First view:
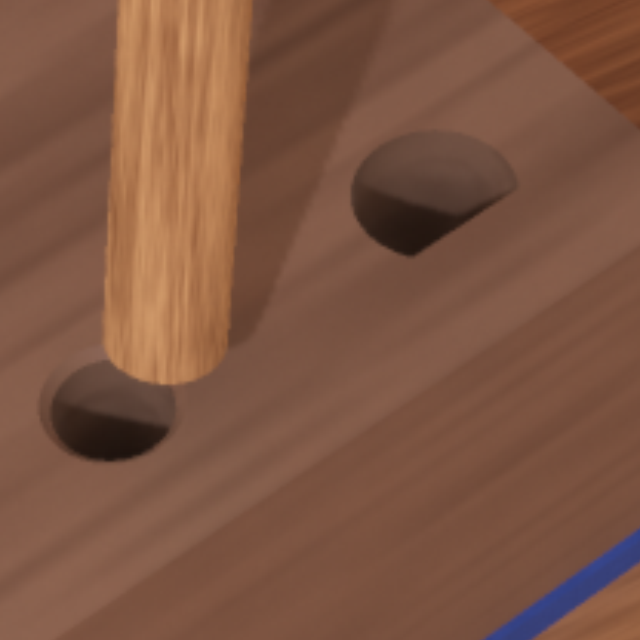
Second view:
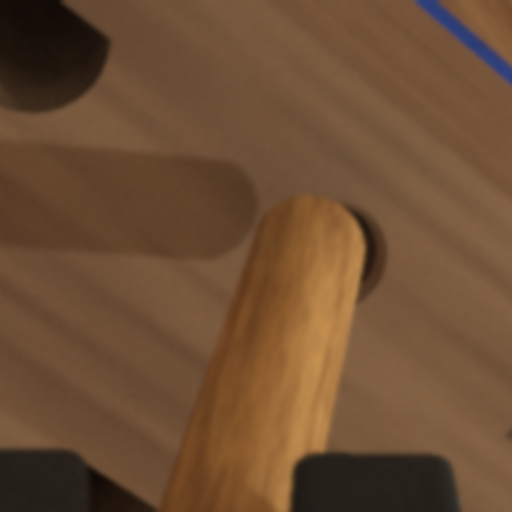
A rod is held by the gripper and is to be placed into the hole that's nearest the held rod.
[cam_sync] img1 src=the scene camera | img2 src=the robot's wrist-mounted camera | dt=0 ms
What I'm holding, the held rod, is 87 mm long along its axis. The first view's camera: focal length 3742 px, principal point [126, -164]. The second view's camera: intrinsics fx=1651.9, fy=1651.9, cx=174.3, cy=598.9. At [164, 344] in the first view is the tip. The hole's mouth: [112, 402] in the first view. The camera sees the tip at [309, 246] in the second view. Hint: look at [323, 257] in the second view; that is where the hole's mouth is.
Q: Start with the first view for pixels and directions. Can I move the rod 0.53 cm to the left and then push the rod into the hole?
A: Not yet. Tilt the rod's back end 7° to the left and 7° nearer to the camera, pivoting on its tip. Then make that move, and push it straight in.

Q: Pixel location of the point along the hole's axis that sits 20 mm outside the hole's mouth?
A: [95, 263]

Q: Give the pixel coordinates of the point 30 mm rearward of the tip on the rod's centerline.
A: [180, 88]

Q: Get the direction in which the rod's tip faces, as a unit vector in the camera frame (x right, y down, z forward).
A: [-0.04, 0.80, 0.60]

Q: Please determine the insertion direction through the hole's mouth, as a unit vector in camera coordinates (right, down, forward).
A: [0.07, 0.71, 0.70]

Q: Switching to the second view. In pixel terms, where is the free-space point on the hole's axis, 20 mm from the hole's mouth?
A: [335, 354]

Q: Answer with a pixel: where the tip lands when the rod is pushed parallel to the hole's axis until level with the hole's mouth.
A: [305, 215]

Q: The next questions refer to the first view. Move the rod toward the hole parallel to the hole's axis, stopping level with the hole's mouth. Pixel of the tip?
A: [169, 392]

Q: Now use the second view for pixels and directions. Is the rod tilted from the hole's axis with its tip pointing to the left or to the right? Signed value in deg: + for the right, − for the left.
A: 8

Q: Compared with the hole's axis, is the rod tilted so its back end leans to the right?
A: no

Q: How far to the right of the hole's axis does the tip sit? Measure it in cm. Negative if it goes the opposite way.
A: -0.13

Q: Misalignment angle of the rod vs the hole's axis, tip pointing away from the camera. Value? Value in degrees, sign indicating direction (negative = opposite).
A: 6

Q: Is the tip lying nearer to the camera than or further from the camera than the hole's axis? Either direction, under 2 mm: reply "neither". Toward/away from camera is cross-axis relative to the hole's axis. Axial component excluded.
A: nearer

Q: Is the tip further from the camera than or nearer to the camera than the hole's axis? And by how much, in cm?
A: nearer, 0.51 cm
